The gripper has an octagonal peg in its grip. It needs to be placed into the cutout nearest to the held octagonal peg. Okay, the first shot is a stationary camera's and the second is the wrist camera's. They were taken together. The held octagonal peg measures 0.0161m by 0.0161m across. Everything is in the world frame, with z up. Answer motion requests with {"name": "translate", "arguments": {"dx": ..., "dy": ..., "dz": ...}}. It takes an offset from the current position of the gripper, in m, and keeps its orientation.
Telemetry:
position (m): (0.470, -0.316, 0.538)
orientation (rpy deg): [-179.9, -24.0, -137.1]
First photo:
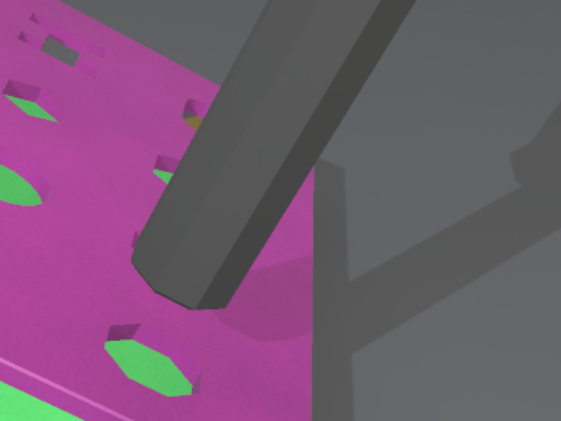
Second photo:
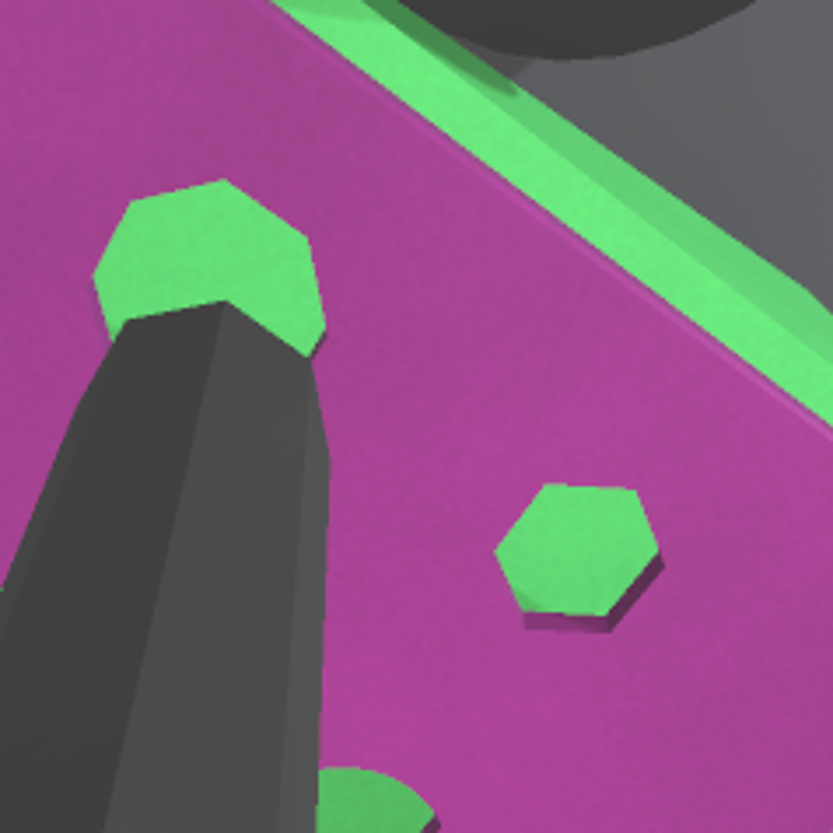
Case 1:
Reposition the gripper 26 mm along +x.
{"name": "translate", "arguments": {"dx": 0.026, "dy": 0.000, "dz": 0.000}}
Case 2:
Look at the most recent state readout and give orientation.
[-179.9, -24.0, -137.1]
